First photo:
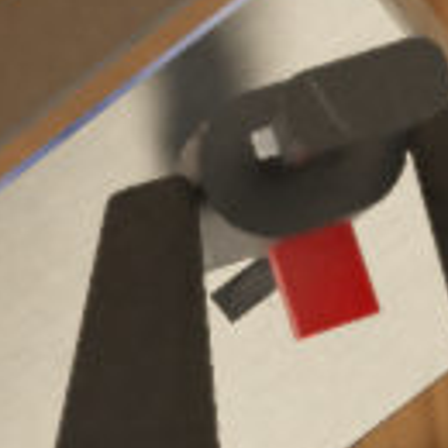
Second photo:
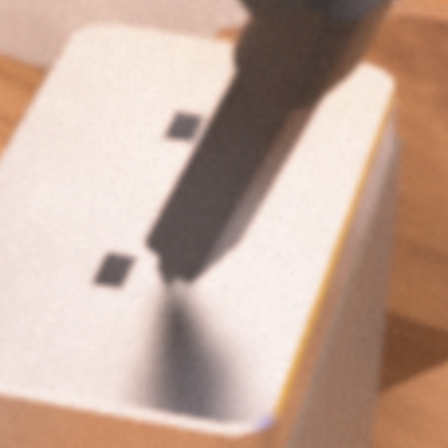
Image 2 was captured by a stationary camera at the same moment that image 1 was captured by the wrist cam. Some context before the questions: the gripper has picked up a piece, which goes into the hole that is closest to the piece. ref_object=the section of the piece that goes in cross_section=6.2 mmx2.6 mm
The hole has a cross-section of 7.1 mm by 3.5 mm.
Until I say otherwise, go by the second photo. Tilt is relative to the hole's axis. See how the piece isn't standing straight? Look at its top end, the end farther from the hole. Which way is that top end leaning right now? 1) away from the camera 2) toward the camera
2
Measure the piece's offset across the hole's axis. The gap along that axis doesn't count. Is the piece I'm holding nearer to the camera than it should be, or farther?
It's nearer than it should be.
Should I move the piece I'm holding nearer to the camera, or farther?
I should move it farther.
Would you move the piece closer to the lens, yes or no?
No
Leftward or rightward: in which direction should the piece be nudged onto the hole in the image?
Leftward
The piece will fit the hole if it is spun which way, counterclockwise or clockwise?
counterclockwise
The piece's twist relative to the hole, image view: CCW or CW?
CW
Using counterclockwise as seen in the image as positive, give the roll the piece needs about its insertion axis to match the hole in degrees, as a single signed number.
22
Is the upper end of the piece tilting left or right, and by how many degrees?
Right, 15 degrees
